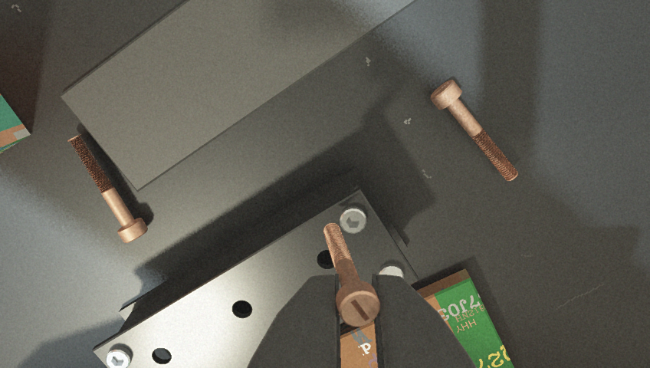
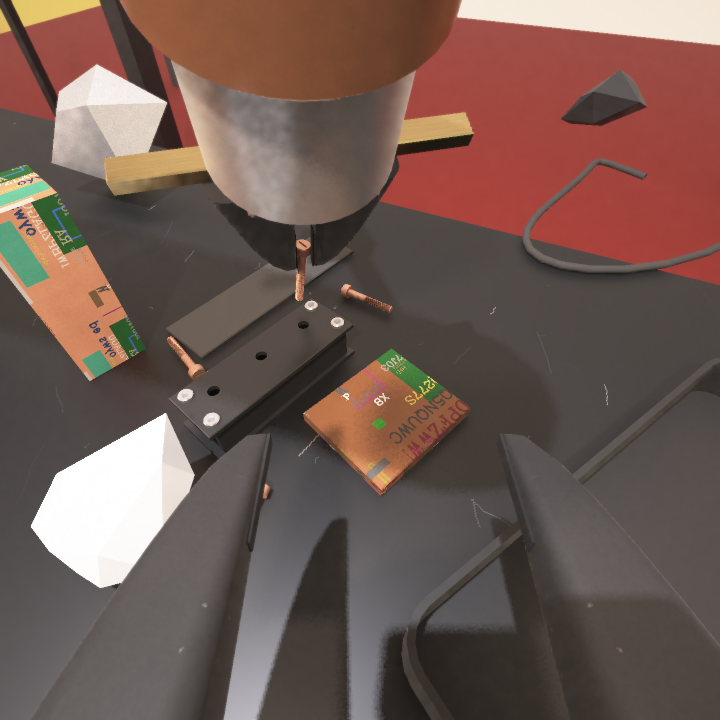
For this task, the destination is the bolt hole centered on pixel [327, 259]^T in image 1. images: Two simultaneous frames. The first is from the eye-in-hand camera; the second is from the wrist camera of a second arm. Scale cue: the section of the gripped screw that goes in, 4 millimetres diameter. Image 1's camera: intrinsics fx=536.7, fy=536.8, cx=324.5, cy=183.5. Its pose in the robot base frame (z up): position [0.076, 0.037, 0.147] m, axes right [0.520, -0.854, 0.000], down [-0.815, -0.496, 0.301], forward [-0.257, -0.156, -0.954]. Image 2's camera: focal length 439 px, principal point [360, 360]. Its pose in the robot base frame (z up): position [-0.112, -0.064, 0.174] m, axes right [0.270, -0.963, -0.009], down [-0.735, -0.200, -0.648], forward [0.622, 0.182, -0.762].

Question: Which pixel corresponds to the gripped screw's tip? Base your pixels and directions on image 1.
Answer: [331, 230]
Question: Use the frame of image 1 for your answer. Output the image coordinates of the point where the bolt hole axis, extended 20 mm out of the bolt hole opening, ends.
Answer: [327, 299]
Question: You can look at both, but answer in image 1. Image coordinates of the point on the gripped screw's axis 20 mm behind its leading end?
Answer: [347, 274]
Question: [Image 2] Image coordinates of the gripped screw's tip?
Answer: [299, 298]
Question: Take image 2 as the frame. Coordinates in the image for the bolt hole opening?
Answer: [303, 324]
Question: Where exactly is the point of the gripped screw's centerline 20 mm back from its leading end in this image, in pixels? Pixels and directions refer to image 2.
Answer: [301, 266]
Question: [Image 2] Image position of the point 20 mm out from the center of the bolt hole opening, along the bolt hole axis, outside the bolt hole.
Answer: [298, 293]
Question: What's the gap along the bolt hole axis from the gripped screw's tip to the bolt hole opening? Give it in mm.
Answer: 7.5 mm
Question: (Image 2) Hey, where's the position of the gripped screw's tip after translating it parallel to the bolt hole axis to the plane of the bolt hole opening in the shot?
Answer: [300, 309]
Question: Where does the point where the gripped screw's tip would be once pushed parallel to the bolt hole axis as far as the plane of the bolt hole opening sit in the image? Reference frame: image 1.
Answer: [331, 218]
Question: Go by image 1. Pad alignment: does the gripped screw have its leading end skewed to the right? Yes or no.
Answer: no
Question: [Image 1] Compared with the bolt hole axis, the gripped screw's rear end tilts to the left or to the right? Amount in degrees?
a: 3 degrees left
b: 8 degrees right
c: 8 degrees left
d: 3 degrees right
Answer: b
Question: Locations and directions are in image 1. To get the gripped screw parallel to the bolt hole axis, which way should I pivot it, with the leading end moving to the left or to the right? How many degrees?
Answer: right, 8 degrees
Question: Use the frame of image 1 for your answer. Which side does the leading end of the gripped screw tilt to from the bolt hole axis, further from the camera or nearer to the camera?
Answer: nearer
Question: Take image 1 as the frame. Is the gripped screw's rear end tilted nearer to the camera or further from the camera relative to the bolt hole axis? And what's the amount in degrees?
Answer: further, 5 degrees
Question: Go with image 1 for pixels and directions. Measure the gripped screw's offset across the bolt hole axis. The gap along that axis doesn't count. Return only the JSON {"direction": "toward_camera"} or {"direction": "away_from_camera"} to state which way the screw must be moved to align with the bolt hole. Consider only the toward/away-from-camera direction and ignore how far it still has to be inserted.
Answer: {"direction": "away_from_camera"}
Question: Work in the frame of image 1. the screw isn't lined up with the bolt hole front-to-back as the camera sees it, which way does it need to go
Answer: back, away from the camera
